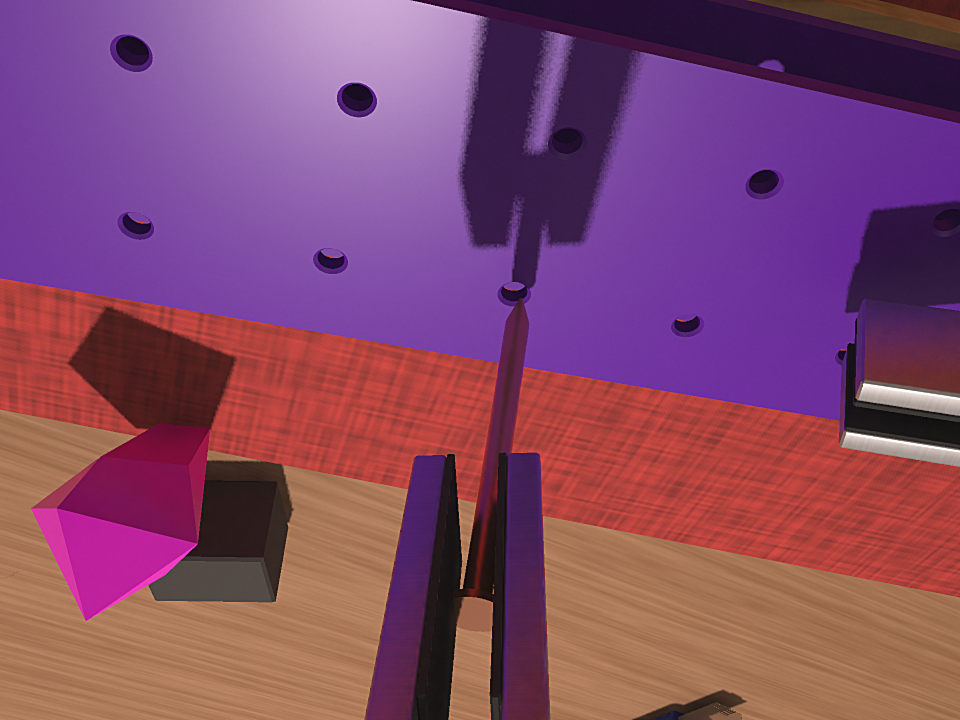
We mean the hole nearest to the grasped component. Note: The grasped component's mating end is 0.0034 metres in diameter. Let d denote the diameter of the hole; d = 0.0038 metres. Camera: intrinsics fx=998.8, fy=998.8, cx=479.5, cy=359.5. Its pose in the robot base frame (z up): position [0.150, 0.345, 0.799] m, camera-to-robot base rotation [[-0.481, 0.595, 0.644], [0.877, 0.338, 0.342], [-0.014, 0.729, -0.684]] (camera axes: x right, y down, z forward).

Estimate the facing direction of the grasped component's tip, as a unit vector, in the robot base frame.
[-0.06, 0.10, -0.99]
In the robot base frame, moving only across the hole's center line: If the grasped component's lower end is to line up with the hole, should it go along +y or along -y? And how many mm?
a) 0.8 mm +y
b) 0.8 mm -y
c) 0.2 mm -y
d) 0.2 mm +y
b
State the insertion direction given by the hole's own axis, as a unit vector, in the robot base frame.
[0.00, 0.00, -1.00]
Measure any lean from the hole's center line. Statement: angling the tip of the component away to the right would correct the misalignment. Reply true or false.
false
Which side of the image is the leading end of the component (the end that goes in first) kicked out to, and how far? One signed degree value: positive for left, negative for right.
-7°
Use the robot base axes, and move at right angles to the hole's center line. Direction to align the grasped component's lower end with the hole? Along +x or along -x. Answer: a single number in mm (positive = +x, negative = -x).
0.6
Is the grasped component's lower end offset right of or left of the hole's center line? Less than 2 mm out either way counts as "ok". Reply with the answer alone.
ok
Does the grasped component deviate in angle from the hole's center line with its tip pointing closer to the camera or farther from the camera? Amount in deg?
0°
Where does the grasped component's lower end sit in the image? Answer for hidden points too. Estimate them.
(521, 299)
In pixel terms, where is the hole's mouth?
(514, 294)
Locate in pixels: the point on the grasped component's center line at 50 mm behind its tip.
(474, 609)
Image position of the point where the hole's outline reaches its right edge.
(527, 294)
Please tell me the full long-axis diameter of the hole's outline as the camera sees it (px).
26 px
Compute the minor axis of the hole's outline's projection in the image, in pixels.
19 px
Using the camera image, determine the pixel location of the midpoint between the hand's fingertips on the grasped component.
(480, 508)
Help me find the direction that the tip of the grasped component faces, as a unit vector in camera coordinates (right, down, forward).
[0.13, -0.72, 0.68]
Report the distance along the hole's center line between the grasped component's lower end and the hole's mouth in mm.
1.1 mm
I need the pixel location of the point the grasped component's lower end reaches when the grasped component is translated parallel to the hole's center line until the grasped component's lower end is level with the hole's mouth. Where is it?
(521, 293)
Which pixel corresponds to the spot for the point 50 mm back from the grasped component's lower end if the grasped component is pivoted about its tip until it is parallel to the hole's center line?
(527, 613)
